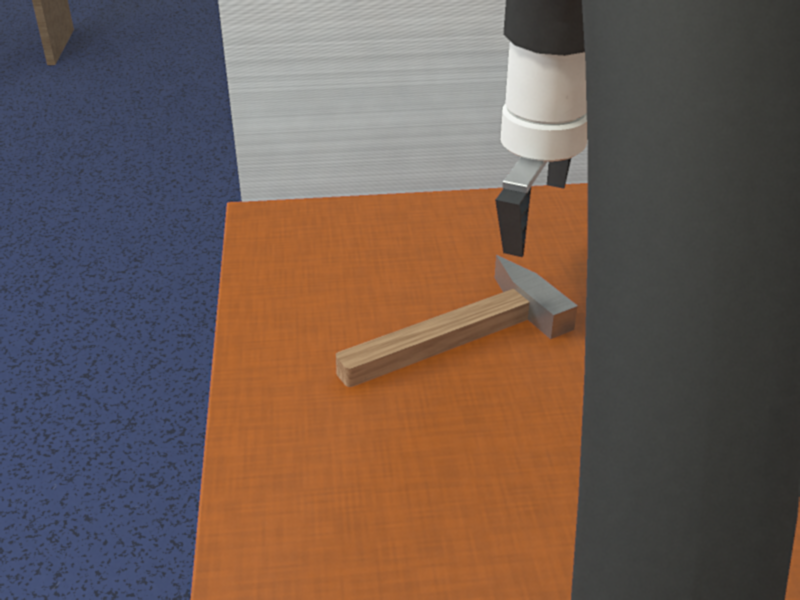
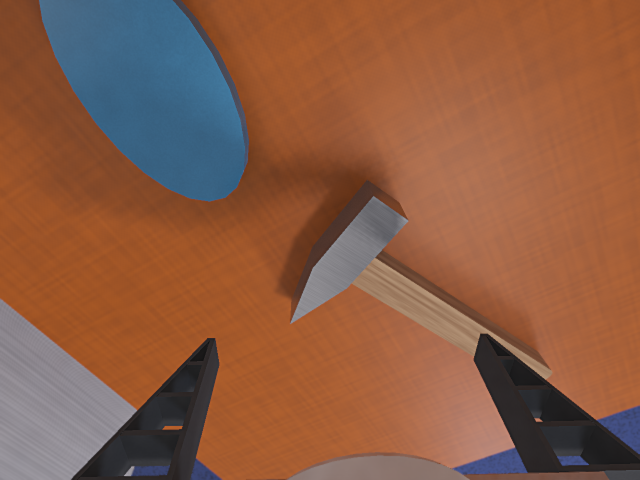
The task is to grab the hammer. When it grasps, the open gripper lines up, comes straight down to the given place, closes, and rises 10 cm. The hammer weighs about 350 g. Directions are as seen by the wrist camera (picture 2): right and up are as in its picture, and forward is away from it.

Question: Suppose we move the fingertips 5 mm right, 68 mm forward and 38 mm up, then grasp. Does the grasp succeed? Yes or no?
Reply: Yes
